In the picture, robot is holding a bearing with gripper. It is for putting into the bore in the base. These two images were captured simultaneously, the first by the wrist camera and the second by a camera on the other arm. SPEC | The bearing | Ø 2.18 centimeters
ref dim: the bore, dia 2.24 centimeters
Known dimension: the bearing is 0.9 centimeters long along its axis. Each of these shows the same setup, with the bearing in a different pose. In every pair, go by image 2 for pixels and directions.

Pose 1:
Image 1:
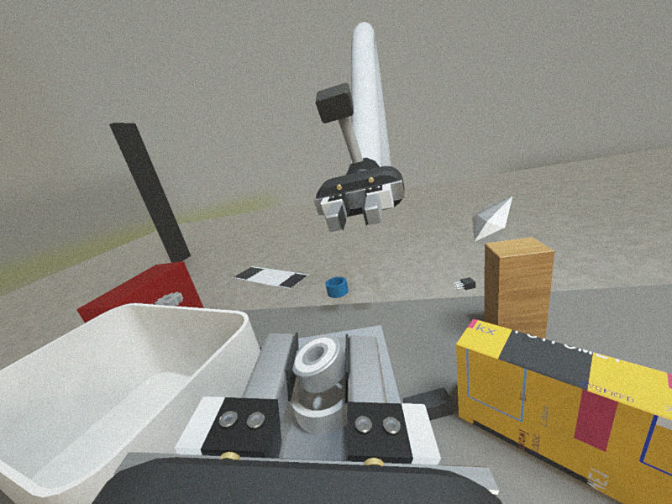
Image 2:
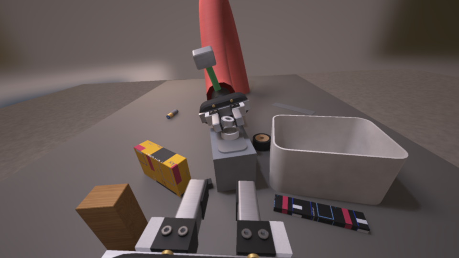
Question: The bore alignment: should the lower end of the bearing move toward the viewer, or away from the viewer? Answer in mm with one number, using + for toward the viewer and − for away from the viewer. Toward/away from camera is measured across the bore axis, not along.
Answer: +1.6
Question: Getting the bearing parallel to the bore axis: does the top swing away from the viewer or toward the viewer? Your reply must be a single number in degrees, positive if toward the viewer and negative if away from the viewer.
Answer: +1
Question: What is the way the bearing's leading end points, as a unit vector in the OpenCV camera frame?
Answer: [-0.16, 0.88, 0.45]

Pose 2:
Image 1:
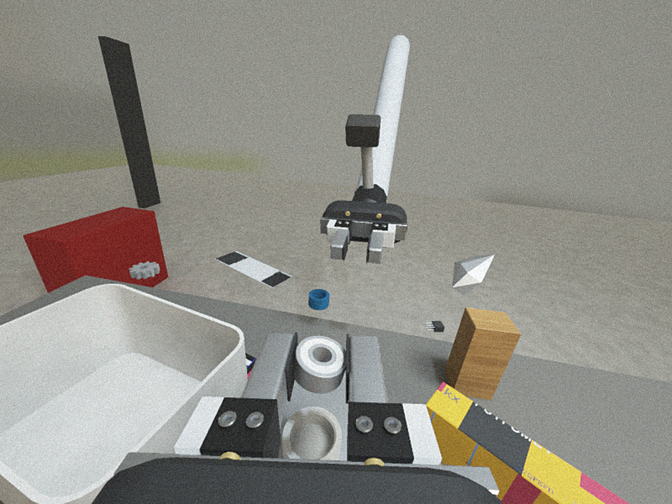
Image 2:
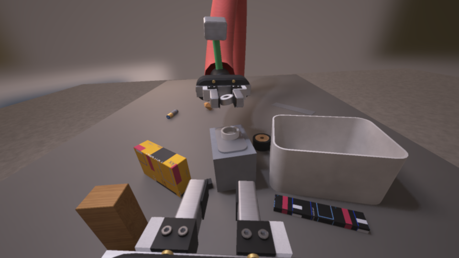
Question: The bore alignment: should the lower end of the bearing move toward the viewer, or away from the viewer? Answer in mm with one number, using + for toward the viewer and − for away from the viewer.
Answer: +2.1
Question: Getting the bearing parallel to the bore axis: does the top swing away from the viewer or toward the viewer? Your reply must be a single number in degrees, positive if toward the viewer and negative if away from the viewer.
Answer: -1
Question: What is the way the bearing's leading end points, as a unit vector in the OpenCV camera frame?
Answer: [0.20, 0.85, 0.49]

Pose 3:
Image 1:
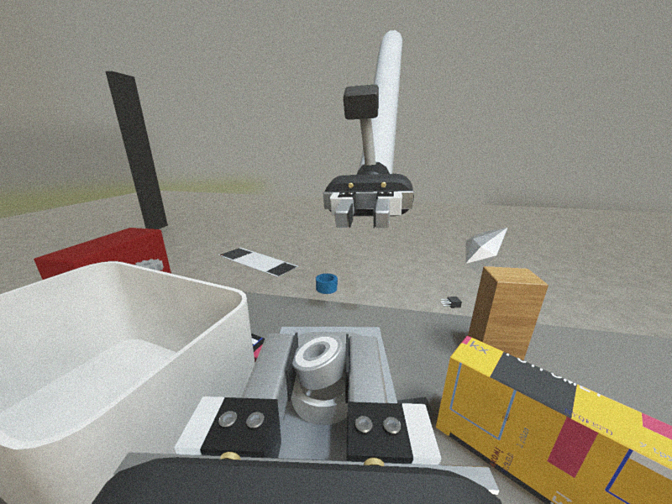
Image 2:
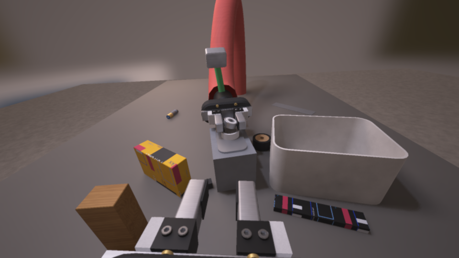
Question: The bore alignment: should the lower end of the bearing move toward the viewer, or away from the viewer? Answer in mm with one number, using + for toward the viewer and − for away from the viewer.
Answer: +2.9
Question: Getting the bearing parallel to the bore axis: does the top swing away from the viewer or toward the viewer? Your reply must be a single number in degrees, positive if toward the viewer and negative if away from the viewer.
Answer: -3
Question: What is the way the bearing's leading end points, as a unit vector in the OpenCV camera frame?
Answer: [-0.28, 0.82, 0.50]

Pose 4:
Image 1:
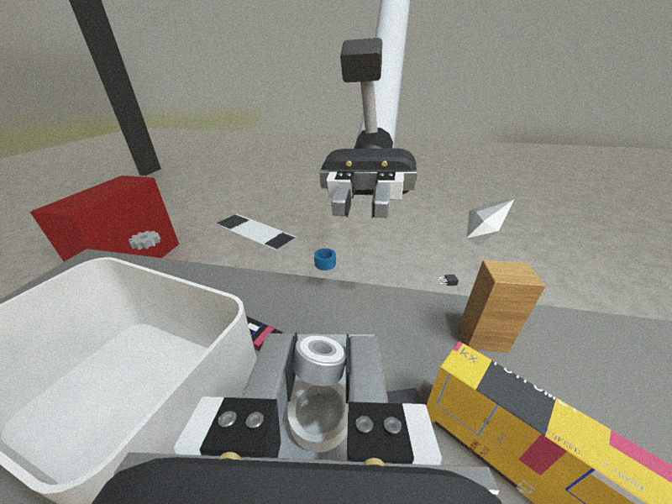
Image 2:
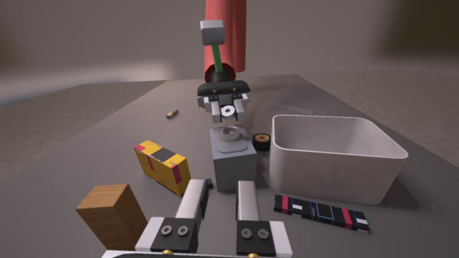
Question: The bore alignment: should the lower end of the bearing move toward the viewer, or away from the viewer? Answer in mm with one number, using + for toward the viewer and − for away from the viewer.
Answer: -1.8
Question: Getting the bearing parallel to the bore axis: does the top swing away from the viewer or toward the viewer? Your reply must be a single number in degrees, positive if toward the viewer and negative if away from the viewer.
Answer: -23
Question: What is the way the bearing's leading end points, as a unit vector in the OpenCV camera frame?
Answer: [0.20, 0.60, 0.78]
